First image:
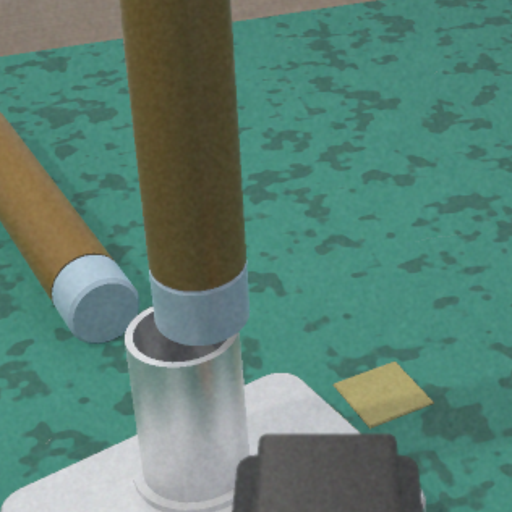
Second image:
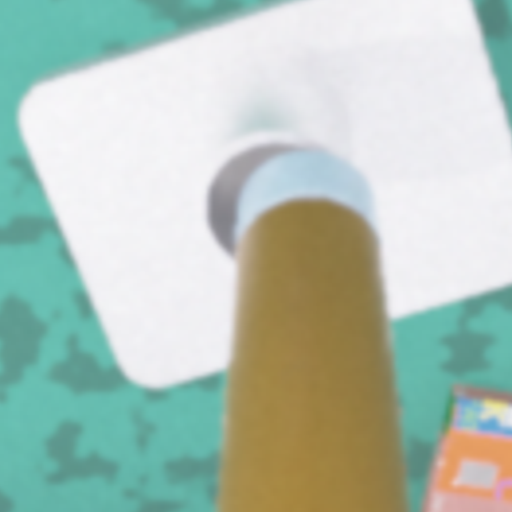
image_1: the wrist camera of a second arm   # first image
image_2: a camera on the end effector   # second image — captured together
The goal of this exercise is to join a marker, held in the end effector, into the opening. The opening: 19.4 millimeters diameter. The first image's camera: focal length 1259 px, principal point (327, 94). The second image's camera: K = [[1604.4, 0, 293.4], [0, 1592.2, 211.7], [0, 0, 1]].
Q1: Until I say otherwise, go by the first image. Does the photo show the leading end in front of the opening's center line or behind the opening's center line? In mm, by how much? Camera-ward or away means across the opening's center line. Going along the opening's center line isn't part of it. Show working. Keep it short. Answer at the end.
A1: The first image: leading end at (202, 317), opening at (181, 331)
The second image: leading end at (308, 210), opening at (275, 209)
Let g be the gap along the axis, d the offset away from the first image's camera, and s the offset to the right in the first image
s ≈ 4.4 mm
In the first image it looks 2.3 mm out along the axis: 0.81 g + 0.58 d - 0.01 s = 2.3
In the second image it looks 0.1 mm out along the axis: 0.37 g - 0.93 d + 0.09 s = 0.1
Solving: g = 2.1 mm, d = 1.1 mm
=> behind, 1.1 mm

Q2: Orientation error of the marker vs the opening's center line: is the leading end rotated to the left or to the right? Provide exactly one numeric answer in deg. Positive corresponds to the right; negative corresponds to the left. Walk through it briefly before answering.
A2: Leading end at (202, 317)
50 mm back along its center line: (183, 101)
If it were straight, that would be at (179, 90)
The difference has a component of 2.9 px to the right
At about 5.61 px/mm, that's 2.9 / 5.61 = 0.5 mm
Its back end leans asin(0.5 / 50) = 1° that way, so its leading end points to the left
=> -1

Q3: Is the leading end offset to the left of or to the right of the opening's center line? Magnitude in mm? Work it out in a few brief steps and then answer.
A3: Leading end at (202, 317), opening at (181, 331)
Gap along the axis ≈ 2.0 mm
Pushed straight in, it lands at (203, 325)
Its miss has a component of 22.1 px to the right
Scale that way ≈ 5.09 px/mm
Offset = 22.1 / 5.09 = 4.3 mm
=> right, 4.3 mm

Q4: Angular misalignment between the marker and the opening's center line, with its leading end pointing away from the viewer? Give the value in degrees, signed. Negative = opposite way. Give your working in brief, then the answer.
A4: Leading end at (202, 317)
50 mm back along its center line: (183, 101)
If it were straight, that would be at (179, 90)
The difference has a component of 10.8 px toward the viewer
At about 2.37 px/mm, that's 10.8 / 2.37 = 4.6 mm
Its back end leans asin(4.6 / 50) = 5° that way, so its leading end points away from the viewer
=> +5
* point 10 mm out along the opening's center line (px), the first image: (177, 289)
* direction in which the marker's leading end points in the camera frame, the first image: [0.02, 0.86, 0.51]
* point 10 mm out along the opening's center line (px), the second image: (274, 237)
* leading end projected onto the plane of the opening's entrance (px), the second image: (308, 205)
